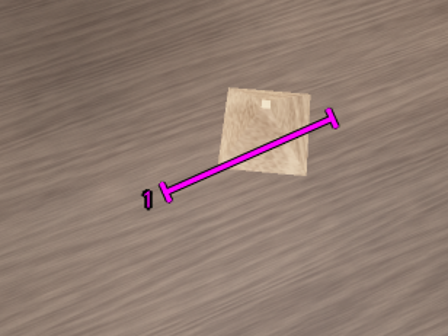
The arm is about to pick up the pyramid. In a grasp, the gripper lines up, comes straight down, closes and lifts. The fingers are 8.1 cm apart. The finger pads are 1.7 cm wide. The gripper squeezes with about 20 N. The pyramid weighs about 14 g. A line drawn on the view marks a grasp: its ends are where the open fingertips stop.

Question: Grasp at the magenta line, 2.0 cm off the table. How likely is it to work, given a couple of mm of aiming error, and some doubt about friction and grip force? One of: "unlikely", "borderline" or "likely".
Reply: unlikely
